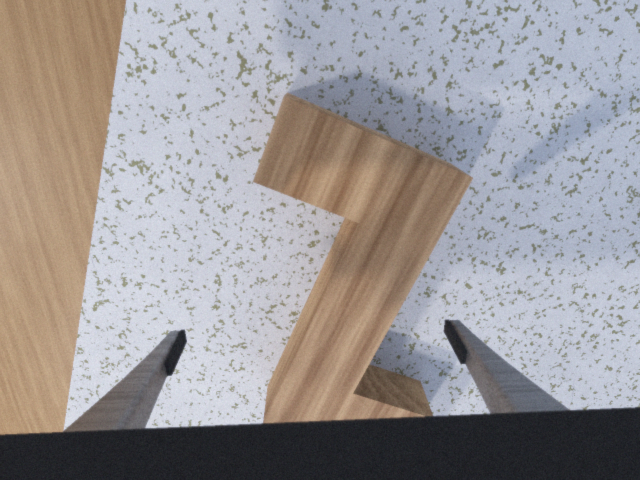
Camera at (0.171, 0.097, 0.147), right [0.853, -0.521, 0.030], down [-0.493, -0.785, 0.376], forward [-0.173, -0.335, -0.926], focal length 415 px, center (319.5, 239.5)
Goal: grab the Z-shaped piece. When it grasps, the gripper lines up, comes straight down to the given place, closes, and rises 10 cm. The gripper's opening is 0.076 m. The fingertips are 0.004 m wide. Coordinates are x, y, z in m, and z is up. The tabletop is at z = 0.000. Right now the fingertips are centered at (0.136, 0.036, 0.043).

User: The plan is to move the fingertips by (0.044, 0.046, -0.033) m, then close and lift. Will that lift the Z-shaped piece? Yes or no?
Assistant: No

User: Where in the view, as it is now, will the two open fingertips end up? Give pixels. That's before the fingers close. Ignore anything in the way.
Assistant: (235, 104) and (477, 96)

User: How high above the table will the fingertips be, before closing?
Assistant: 0.010 m

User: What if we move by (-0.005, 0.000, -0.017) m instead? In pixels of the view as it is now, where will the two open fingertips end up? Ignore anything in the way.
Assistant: (188, 312) and (415, 303)
